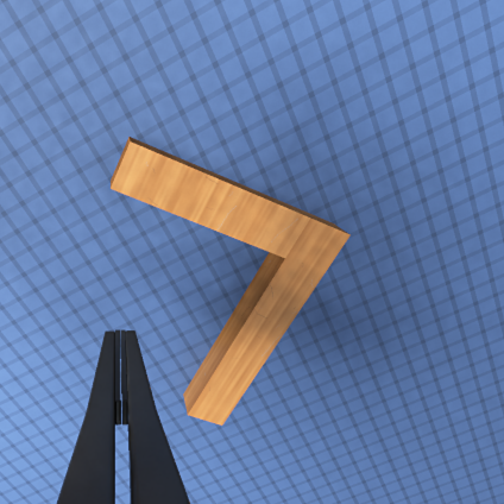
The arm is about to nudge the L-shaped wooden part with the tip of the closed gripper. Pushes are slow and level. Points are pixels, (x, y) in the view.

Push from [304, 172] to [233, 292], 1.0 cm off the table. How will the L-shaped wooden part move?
It slides along with almost no turn.
